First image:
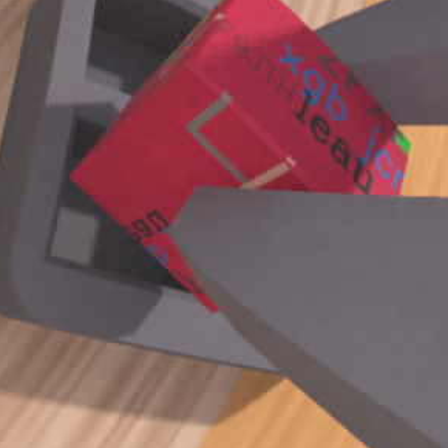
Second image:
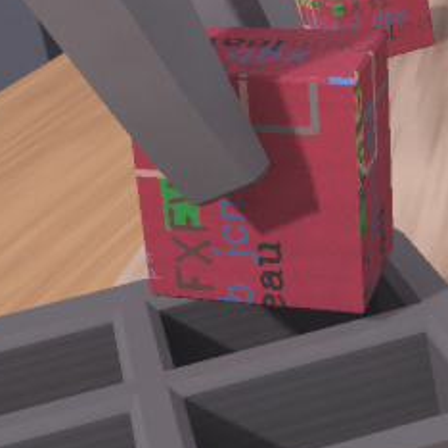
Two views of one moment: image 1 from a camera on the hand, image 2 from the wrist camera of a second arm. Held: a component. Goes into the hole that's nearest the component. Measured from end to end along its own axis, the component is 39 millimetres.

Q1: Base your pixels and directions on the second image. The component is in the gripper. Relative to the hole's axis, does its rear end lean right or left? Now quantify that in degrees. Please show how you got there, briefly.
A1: Leading end at (275, 272)
30 mm back along its center line: (262, 106)
If it were straight, that would be at (239, 103)
The difference has a component of 21.5 px right
At about 6.26 px/mm, that's 21.5 / 6.26 = 3.4 mm
Its rear end leans asin(3.4 / 30) = 7° that way, so its leading end points left
So: 7° right
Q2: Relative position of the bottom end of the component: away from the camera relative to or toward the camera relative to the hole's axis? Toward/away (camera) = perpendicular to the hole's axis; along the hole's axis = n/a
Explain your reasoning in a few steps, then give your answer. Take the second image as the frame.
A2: The second image: leading end at (275, 272), hole at (276, 301)
The first image: leading end at (173, 201), hole at (159, 211)
Let g be the gap along the axis, d the offset away from the second image's camera, and s the offset to the right in the second image
s ≈ 0.8 mm
In the second image it looks 4.7 mm out along the axis: 0.91 g + 0.41 d = 4.7
In the first image it looks -1.1 mm across the axis (down is positive): 0.84 d - 0.54 s = -1.1
Solving: g = 5.5 mm, d = -0.8 mm
So: toward
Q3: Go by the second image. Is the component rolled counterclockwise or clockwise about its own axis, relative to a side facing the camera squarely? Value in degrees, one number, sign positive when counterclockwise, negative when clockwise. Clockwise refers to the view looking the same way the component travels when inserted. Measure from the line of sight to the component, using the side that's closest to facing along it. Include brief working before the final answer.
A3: Across its leading end, its midline runs from (179, 264) to (375, 280)
Square to the camera, that would run from (172, 280) to (377, 264)
So it's rolled about 19° clockwise
So: -19
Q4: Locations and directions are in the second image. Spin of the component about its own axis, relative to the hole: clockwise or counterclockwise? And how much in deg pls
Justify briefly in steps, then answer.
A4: Across its leading end, its midline runs from (179, 264) to (375, 280)
Matched to the hole, that would run from (173, 289) to (374, 256)
So it's rolled about 29° clockwise
So: 29° clockwise
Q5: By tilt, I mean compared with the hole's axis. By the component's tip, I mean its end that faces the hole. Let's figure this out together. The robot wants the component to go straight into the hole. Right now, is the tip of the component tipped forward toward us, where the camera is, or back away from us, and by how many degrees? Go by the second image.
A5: Back away from us, 6 degrees.
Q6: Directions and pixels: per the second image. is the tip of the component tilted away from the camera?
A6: yes
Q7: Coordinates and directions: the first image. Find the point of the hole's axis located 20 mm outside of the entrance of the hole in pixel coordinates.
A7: (227, 193)
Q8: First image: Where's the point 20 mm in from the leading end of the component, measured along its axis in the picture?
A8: (238, 162)
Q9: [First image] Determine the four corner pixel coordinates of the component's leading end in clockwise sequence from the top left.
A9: (133, 100), (257, 220), (208, 308), (72, 177)
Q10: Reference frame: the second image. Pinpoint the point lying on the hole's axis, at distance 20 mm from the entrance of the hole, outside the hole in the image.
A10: (253, 192)
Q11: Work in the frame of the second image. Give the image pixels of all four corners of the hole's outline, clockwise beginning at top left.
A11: (156, 301), (366, 246), (408, 300), (173, 363)
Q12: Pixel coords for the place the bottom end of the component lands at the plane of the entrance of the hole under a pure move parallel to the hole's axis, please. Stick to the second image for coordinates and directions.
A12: (281, 302)
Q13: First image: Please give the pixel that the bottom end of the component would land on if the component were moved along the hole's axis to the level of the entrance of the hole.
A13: (156, 205)
